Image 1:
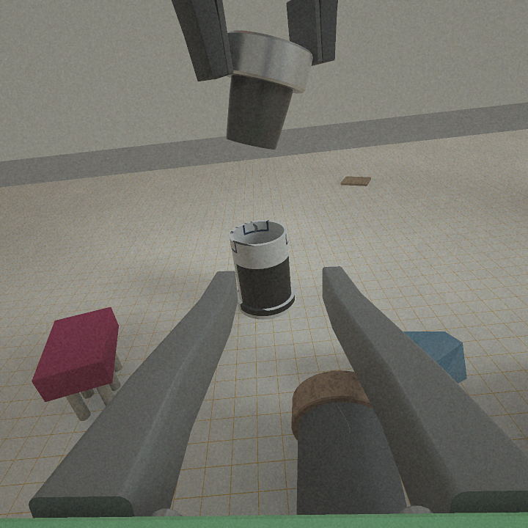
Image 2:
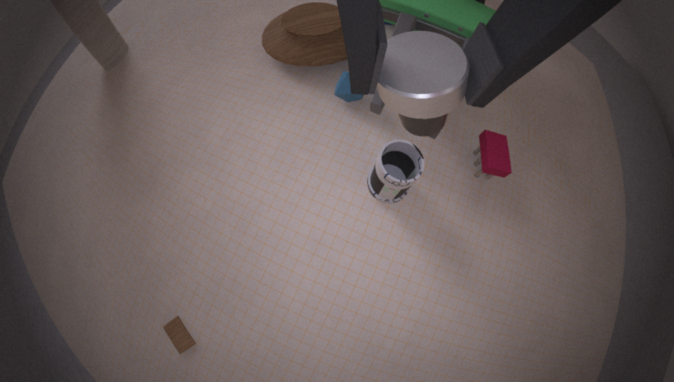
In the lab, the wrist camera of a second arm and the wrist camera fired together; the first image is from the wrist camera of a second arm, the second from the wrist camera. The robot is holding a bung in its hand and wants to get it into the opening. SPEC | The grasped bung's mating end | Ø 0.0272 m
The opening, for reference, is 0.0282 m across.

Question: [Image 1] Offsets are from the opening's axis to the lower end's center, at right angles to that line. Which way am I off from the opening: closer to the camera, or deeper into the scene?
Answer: Closer to the camera.
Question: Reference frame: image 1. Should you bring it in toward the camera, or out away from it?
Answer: Out away from it
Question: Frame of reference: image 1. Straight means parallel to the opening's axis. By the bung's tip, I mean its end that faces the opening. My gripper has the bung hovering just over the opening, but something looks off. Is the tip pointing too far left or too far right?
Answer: Too far left.
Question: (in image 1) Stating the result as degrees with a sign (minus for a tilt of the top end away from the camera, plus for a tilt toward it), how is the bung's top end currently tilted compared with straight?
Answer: -7°
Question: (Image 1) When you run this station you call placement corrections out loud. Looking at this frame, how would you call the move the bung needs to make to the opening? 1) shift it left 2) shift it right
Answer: 1
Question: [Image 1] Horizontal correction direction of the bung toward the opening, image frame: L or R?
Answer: L
